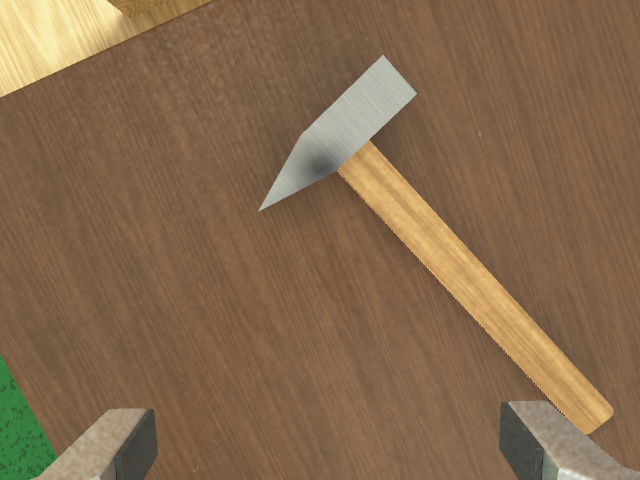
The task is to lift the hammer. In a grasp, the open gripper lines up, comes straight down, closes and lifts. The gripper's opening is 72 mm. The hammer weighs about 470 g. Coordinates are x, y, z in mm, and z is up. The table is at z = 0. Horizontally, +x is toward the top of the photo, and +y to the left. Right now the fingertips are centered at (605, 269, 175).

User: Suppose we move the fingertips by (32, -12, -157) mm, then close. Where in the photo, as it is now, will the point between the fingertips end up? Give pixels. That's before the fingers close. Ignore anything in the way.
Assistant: (345, 209)

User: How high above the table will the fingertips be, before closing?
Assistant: 18 mm

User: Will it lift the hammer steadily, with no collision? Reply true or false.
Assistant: false

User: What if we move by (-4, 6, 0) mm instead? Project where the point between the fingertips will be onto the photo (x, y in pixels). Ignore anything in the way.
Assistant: (300, 447)

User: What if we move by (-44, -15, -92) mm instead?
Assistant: (359, 397)

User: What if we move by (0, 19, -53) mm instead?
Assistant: (269, 334)

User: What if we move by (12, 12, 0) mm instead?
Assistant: (267, 373)

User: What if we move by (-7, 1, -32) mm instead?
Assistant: (321, 384)

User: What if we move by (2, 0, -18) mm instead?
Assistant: (326, 378)
